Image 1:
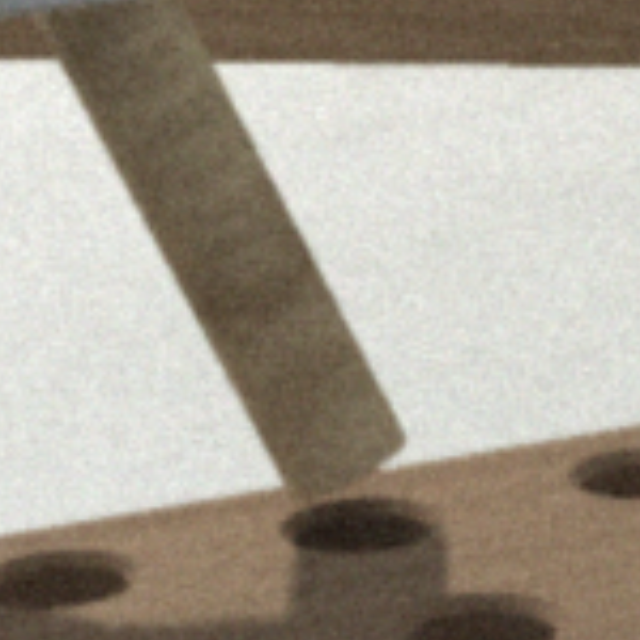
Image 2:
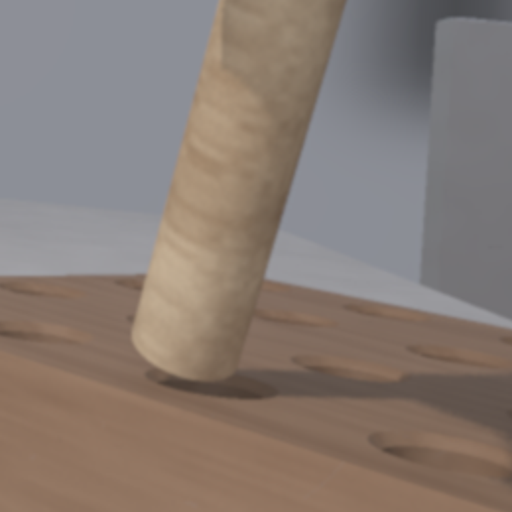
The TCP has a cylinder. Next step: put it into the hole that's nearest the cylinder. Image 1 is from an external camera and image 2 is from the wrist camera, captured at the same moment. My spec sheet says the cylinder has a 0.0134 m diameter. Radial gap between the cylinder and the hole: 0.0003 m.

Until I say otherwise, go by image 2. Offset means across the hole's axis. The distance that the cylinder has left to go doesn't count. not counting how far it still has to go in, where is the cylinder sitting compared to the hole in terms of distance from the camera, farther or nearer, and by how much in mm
nearer, 3.4 mm
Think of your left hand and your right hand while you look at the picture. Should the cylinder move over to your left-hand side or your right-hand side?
It should move over to the right-hand side.
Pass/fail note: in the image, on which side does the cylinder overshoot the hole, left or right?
Left
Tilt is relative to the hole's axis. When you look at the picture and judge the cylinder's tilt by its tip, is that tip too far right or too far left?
The tip is too far left.
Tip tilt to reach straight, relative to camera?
22° toward the camera.
